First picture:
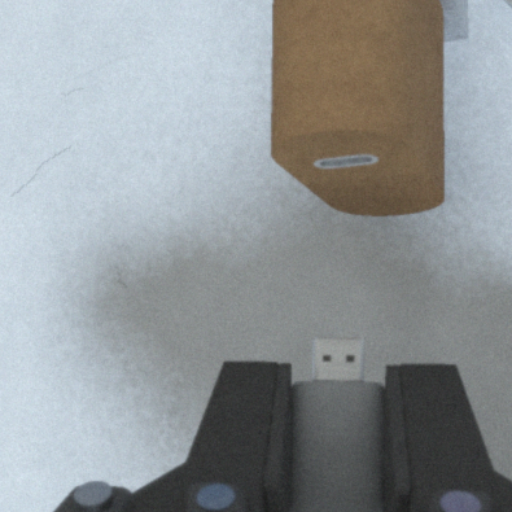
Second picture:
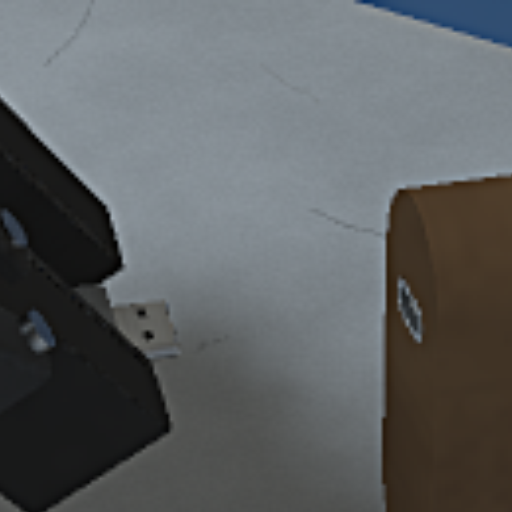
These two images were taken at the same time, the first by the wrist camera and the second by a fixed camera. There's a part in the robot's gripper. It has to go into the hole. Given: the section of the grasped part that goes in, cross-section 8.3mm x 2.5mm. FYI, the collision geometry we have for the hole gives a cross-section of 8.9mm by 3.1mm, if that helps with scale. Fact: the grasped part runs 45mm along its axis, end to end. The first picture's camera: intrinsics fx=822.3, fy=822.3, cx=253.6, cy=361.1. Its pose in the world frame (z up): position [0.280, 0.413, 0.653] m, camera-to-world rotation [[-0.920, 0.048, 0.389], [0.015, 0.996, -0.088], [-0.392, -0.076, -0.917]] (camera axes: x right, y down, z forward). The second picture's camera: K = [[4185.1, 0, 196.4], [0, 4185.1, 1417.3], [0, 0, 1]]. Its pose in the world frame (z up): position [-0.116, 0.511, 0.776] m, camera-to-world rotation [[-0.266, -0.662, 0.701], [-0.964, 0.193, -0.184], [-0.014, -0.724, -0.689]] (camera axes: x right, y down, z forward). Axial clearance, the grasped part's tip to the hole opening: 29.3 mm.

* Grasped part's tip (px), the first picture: (338, 338)
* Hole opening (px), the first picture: (345, 161)
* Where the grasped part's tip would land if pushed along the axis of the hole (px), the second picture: (409, 296)
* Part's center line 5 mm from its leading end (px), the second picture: (130, 333)
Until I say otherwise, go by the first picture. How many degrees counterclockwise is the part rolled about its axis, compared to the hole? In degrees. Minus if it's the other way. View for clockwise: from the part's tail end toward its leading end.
-17
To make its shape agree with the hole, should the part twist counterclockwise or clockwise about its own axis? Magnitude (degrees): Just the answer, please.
Counterclockwise, 17°
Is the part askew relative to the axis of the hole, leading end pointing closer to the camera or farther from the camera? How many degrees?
0°
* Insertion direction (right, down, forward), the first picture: [0.01, -1.00, 0.08]
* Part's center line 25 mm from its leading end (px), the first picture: (336, 496)
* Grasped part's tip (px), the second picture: (171, 328)
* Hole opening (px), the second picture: (410, 310)
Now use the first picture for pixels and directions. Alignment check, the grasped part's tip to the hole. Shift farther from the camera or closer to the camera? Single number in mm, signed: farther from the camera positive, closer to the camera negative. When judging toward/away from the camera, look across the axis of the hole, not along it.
1.4
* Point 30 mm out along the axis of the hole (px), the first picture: (344, 343)
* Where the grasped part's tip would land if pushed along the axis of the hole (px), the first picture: (339, 158)
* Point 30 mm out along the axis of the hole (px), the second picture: (167, 343)
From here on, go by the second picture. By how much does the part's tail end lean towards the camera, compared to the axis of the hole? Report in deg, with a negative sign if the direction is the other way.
0
